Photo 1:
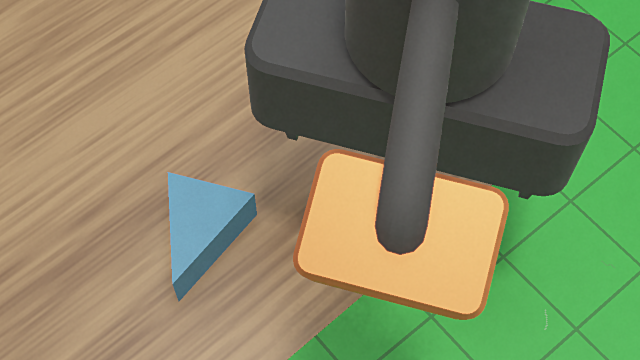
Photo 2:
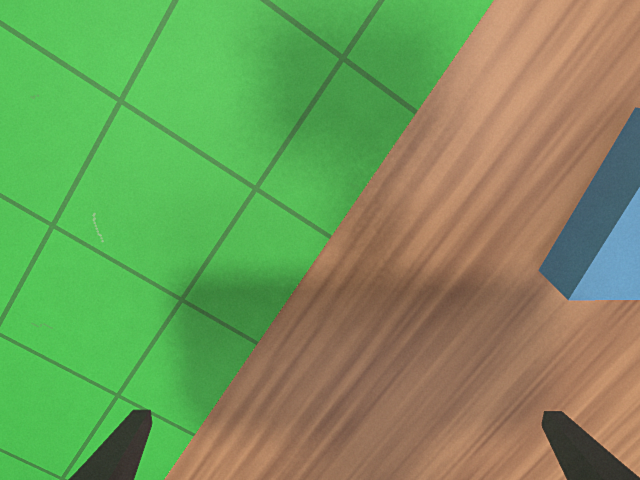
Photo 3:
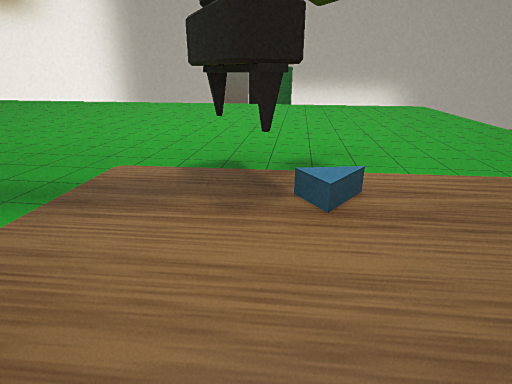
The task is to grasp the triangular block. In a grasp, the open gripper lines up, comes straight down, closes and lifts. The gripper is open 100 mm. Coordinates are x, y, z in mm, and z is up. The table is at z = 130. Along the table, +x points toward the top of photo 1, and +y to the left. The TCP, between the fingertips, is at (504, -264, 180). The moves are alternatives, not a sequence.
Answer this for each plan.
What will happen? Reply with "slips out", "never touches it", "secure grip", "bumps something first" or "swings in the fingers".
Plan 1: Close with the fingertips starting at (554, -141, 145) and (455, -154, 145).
never touches it
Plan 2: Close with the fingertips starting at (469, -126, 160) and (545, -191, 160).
never touches it
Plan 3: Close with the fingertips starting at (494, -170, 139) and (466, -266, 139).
bumps something first
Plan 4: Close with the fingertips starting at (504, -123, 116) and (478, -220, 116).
bumps something first
